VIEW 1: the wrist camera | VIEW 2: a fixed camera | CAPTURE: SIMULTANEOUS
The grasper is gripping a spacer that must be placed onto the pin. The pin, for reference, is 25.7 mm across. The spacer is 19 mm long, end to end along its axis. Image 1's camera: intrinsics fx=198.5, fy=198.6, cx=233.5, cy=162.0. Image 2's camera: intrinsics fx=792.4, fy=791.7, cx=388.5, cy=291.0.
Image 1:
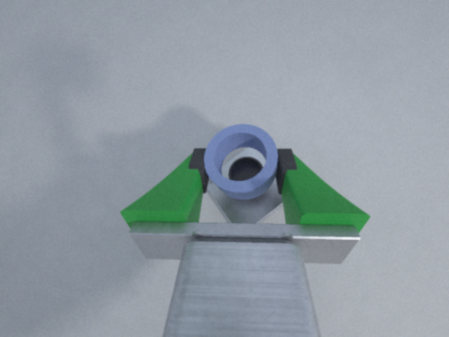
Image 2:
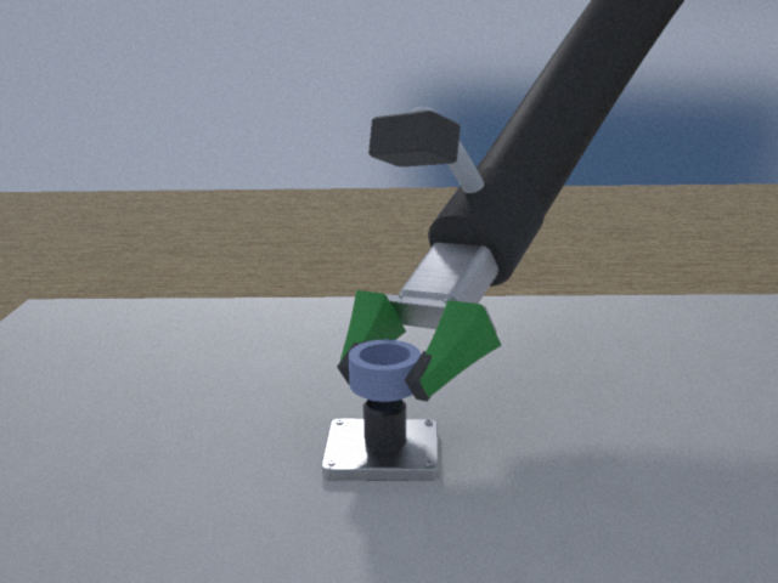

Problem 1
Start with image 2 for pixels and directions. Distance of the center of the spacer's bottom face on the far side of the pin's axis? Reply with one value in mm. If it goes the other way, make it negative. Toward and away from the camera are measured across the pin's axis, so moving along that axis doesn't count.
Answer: 1
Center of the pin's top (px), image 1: (245, 172)
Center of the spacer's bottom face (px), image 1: (244, 167)
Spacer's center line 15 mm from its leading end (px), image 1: (240, 158)
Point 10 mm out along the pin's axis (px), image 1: (244, 167)
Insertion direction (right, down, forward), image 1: [0.16, 0.37, 0.91]
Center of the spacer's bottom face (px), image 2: (385, 384)
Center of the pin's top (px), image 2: (384, 402)
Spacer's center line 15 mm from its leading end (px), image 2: (384, 361)
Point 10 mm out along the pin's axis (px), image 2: (384, 387)
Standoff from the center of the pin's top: 11 mm
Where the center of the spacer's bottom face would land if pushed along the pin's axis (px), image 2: (385, 402)
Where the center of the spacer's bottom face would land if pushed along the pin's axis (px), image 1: (245, 173)
